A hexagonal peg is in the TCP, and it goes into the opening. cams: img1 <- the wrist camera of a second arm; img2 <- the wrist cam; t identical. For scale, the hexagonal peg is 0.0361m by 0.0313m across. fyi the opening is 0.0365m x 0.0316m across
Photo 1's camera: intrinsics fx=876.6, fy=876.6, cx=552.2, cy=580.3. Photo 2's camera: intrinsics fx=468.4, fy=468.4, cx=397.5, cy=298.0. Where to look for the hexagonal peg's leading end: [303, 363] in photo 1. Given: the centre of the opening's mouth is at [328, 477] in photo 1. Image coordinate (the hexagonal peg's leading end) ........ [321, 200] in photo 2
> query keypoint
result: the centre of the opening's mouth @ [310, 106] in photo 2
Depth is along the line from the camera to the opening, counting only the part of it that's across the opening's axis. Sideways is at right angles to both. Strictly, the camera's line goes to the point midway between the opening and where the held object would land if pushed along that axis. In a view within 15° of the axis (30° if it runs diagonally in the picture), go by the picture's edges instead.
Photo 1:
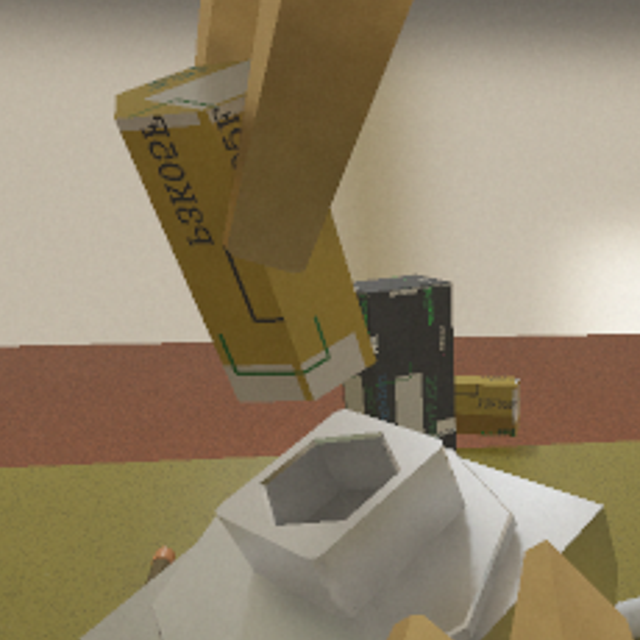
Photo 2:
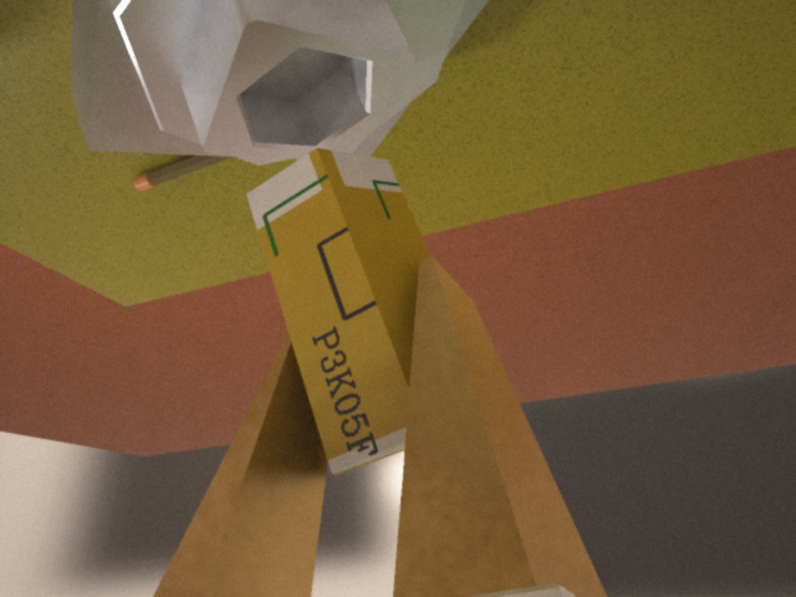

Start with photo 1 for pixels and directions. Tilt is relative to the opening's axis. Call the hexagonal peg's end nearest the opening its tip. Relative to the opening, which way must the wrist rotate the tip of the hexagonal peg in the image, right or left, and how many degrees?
Right, 5 degrees

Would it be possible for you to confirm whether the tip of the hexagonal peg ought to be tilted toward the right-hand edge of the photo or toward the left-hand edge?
It ought to be tilted toward the right-hand edge.

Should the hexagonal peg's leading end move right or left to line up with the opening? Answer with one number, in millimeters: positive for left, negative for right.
6.5

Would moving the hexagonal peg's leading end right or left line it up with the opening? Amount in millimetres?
6.5 mm left

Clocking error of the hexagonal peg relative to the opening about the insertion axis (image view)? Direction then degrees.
CW 3 deg

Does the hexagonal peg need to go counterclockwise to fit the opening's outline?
Yes

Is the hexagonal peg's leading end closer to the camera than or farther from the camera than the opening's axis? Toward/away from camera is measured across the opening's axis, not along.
Farther

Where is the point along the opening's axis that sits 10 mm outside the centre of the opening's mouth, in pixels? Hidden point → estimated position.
[312, 445]

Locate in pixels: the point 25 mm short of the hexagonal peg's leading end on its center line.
[264, 257]

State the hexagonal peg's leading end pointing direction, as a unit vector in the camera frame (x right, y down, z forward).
[0.13, 0.71, 0.69]

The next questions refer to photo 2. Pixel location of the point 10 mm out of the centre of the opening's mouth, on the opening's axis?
[323, 138]

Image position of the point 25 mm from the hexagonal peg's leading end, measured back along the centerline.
[356, 295]

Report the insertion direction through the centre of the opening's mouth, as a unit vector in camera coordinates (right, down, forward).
[-0.38, -0.89, 0.24]

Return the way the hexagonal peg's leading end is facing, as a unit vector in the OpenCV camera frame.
[-0.35, -0.88, 0.33]

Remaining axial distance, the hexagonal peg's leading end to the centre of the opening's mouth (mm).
28.2 mm

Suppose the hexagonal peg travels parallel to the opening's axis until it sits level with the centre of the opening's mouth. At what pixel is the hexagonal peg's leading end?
[282, 104]

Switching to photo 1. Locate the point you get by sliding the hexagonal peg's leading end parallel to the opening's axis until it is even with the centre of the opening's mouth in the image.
[349, 458]
